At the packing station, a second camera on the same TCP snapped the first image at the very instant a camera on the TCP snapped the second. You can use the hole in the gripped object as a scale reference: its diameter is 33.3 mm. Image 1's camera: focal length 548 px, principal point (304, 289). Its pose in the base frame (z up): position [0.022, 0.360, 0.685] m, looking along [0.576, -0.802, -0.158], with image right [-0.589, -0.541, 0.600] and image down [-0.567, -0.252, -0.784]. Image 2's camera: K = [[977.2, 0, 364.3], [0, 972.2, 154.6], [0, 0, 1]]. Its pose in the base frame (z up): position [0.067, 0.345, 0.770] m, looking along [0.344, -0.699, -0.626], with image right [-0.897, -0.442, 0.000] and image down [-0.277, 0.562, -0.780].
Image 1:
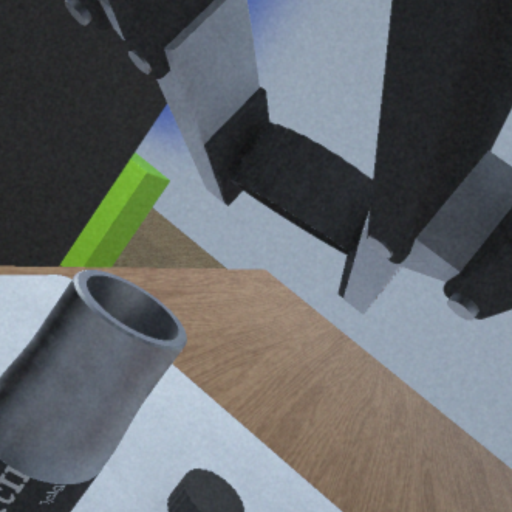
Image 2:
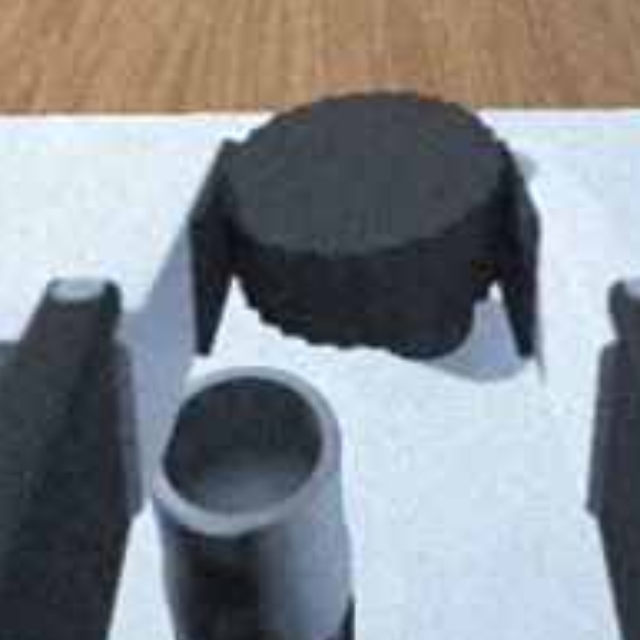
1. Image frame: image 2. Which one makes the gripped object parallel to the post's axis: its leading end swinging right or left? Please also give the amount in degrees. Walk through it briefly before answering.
Leading end at (371, 253)
10 mm back along its center line: (362, 195)
If it were straight, that would be at (371, 199)
The difference has a component of 8.1 px left
At about 7.61 px/mm, that's 8.1 / 7.61 = 1.1 mm
Its rear end leans asin(1.1 / 10) = 6° that way, so its leading end points right
=> left, 6 degrees
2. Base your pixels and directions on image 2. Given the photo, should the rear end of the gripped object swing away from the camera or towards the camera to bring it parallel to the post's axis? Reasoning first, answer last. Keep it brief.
Leading end at (371, 253)
10 mm back along its center line: (362, 195)
If it were straight, that would be at (371, 199)
The difference has a component of 5.3 px away from the camera
At about 5.04 px/mm, that's 5.3 / 5.04 = 1.1 mm
Its rear end leans asin(1.1 / 10) = 6° that way, so its leading end points towards the camera
=> towards
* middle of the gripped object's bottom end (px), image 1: (296, 222)
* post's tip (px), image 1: (134, 307)
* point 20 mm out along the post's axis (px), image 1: (178, 245)
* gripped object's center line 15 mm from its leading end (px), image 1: (329, 168)
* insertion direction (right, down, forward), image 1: [-0.60, 0.78, 0.16]
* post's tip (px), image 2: (242, 441)
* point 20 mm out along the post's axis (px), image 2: (231, 363)
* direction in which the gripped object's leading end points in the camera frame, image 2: [0.12, 0.83, 0.55]
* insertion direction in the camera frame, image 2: [0.00, 0.78, 0.63]
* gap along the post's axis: 43.1 mm
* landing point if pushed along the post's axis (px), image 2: (370, 440)
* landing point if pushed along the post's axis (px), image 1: (195, 359)
